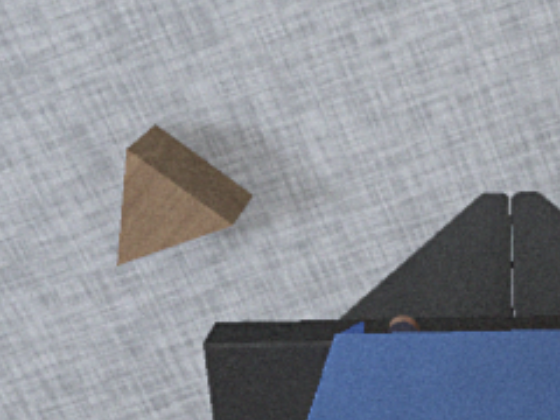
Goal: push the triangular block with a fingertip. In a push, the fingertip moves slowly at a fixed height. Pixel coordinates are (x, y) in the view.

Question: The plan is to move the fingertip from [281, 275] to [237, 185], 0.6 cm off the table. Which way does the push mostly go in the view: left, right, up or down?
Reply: up

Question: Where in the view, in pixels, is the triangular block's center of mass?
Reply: [172, 198]

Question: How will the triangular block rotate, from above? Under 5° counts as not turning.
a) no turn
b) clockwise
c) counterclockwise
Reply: c
